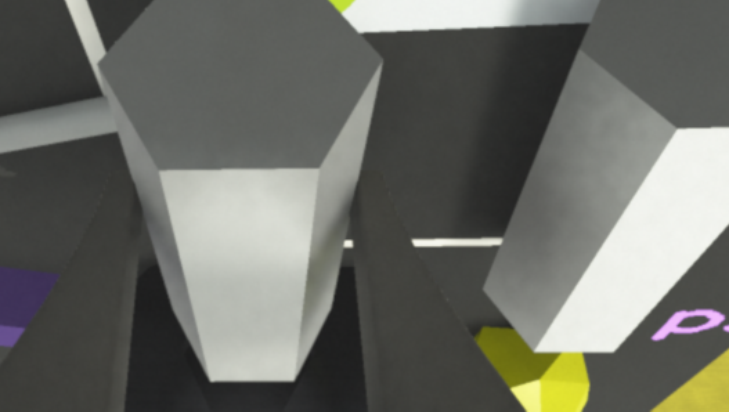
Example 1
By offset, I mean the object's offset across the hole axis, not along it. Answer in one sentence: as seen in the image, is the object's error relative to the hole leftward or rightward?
Its error is rightward.
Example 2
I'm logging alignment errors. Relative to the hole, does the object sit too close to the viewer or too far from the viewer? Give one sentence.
It sits too close to the viewer.
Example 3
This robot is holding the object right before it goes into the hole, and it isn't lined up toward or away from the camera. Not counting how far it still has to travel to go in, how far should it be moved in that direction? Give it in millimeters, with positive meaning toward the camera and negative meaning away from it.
-3 mm
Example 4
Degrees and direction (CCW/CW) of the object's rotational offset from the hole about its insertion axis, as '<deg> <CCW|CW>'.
2 CCW
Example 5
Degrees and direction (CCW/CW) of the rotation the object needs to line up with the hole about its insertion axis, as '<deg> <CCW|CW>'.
2 CW
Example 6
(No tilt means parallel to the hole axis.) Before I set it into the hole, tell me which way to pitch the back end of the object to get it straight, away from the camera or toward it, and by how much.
Away from the camera by 3°
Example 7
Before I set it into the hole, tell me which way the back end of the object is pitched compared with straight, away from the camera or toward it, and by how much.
Toward the camera by 3°
